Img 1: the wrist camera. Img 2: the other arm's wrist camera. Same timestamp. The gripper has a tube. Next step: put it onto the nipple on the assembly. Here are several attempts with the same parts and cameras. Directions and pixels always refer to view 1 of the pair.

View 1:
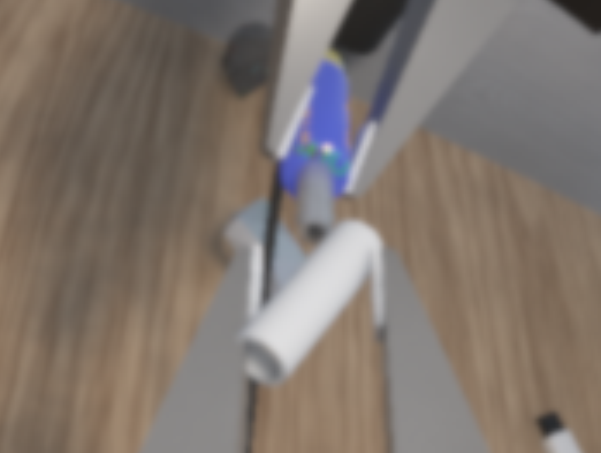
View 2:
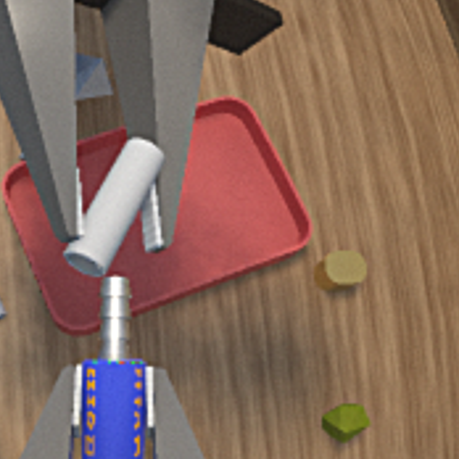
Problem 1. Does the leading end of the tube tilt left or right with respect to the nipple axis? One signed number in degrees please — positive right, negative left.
29
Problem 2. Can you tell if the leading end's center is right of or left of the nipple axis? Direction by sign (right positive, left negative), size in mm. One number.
7.3
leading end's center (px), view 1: (358, 243)
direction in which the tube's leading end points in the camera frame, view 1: [0.49, -0.60, 0.64]

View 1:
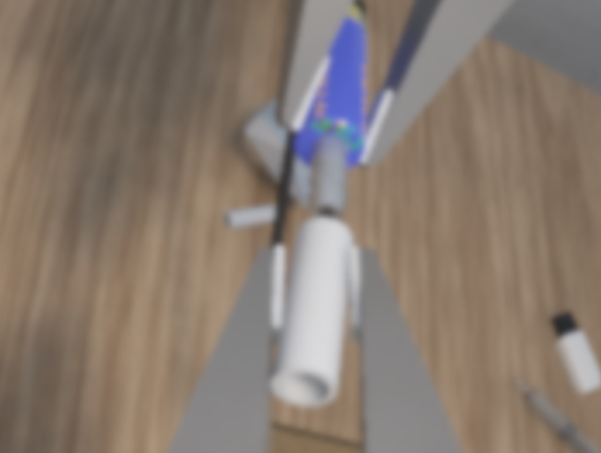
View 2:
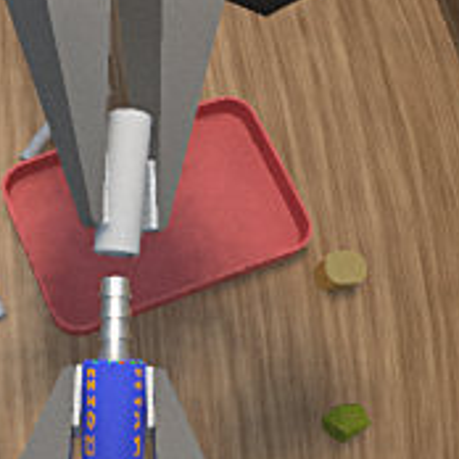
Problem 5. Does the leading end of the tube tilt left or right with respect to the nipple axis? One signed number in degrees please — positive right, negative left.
3
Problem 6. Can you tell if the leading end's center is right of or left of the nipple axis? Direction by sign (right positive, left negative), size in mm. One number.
-0.1
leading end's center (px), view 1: (324, 237)
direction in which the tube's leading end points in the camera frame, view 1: [0.09, -0.75, 0.65]

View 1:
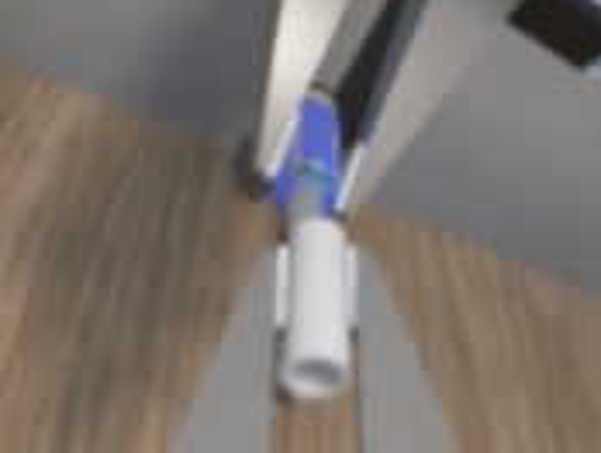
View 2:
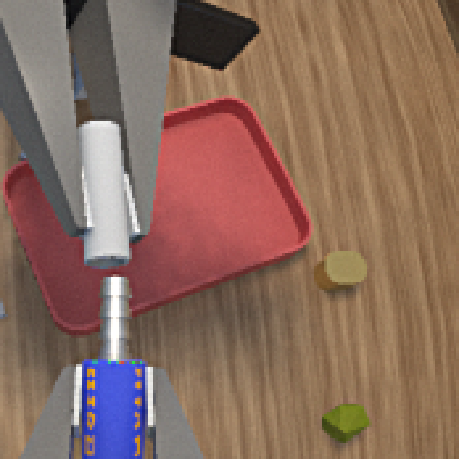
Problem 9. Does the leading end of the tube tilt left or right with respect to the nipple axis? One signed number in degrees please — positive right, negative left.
0
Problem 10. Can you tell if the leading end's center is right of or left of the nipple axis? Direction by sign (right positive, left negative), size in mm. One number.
2.4
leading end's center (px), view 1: (317, 240)
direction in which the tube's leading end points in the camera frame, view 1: [-0.01, -0.68, 0.73]

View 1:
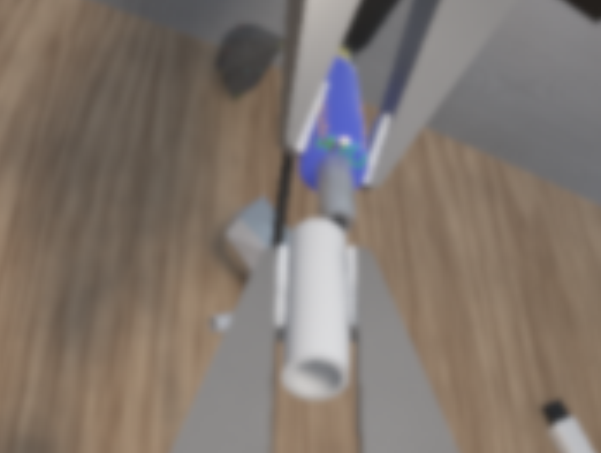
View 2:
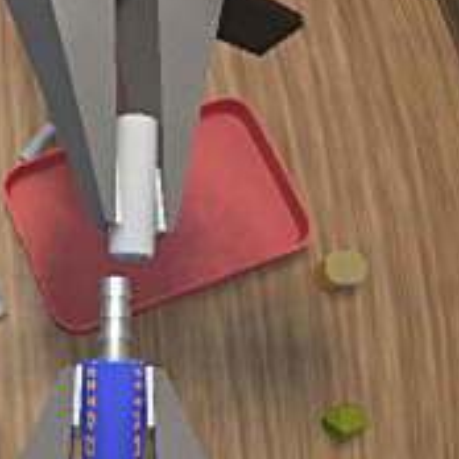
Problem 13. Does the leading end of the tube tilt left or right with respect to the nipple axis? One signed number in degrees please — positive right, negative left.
2
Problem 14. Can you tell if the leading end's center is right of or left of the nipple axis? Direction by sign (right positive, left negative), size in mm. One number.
-3.7
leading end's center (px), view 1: (317, 240)
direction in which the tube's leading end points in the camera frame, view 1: [-0.01, -0.68, 0.73]

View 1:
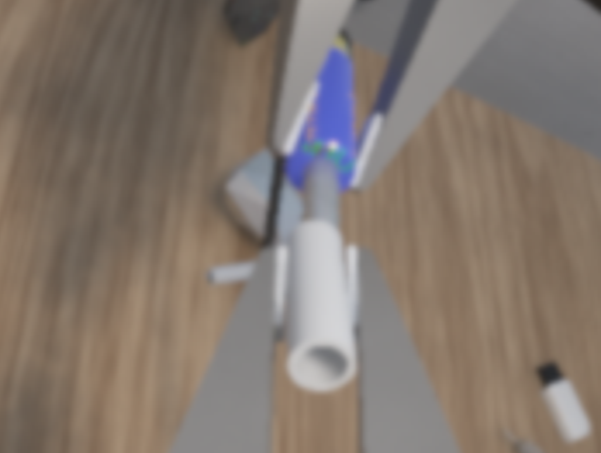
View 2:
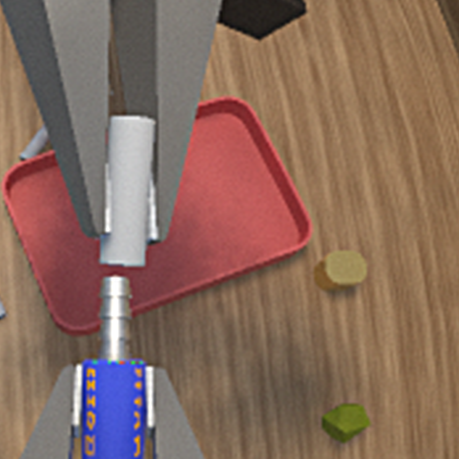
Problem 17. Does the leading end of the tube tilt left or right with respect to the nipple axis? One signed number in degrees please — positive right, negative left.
-3
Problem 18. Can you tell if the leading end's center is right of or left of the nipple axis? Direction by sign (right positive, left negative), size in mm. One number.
-1.1
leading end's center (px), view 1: (313, 243)
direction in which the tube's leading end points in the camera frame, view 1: [-0.05, -0.61, 0.79]
